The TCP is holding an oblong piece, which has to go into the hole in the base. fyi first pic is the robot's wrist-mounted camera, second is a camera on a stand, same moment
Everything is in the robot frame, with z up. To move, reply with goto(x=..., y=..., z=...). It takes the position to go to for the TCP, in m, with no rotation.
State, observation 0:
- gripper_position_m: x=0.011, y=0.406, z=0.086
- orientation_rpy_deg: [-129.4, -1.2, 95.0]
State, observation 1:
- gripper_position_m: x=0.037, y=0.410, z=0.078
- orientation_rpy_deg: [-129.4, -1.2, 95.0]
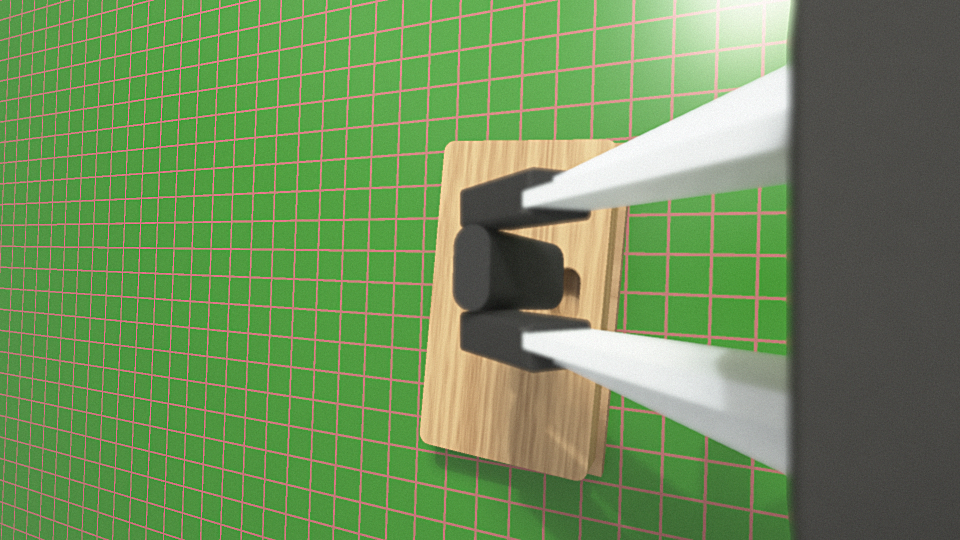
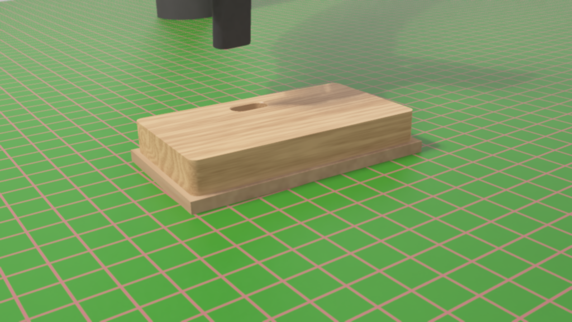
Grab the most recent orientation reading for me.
[-129.4, -1.2, 95.0]

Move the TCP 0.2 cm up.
goto(x=0.037, y=0.410, z=0.080)
